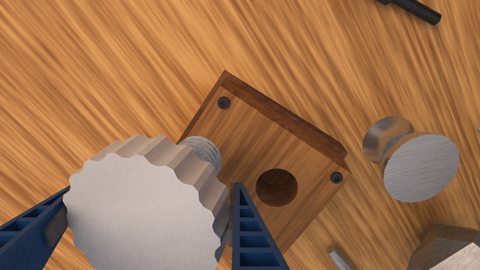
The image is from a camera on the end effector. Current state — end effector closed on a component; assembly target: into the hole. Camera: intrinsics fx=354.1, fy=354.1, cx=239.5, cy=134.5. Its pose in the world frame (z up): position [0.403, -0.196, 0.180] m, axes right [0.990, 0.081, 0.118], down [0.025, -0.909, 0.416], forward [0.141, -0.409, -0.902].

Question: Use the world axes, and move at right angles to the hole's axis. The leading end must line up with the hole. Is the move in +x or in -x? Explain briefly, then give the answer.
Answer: Move right ≈ 35.7 mm, along [0.98, -0.03, 0.19]
Move away from the camera ≈ 20.9 mm, along [-0.05, -0.99, 0.10]
x: 35.7 × 0.98 + 20.9 × -0.05 = 33.9 mm
So: +x

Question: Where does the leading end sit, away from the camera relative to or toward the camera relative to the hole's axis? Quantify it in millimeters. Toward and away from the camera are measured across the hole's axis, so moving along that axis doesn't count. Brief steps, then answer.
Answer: Leading end at (199, 157), hole at (276, 188)
Gap along the axis ≈ 24.8 mm
Pushed straight in, it lands at (208, 138)
Its miss has a component of 40.3 px toward the camera
Scale that way ≈ 1.93 px/mm
Offset = 40.3 / 1.93 = 20.9 mm
So: Toward, 20.9 mm

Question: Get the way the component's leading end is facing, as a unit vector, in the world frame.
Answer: [0.36, -0.02, -0.93]

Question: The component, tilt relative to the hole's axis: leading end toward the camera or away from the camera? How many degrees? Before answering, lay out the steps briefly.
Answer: Leading end at (199, 157)
30 mm back along its center line: (168, 195)
If it were straight, that would be at (183, 191)
The difference has a component of 6.9 px away from the camera
At about 2.73 px/mm, that's 6.9 / 2.73 = 2.5 mm
Its back end leans asin(2.5 / 30) = 5° that way, so its leading end points toward the camera
So: Toward, 5°

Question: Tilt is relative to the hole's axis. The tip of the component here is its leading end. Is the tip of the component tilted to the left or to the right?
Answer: The tip is tilted to the right.

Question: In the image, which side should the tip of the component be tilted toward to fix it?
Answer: Left

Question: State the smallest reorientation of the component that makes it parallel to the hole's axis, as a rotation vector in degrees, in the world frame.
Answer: [-4, 10, -2]

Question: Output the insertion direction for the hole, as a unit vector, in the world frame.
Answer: [0.18, -0.10, -0.98]

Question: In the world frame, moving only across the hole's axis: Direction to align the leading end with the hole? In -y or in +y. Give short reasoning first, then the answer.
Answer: Move right ≈ 35.7 mm, along [0.98, -0.03, 0.19]
Move away from the camera ≈ 20.9 mm, along [-0.05, -0.99, 0.10]
y: 35.7 × -0.03 + 20.9 × -0.99 = -21.8 mm
So: -y

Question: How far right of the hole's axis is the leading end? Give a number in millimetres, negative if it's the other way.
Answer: -35.7

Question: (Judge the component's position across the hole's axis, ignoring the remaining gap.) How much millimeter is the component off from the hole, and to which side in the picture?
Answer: 35.7 mm to the left
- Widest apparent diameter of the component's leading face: 45 px
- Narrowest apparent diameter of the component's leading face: 38 px
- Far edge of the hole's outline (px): (273, 206)
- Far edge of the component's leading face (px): (198, 176)
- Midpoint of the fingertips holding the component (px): (159, 189)
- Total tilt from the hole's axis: 11°
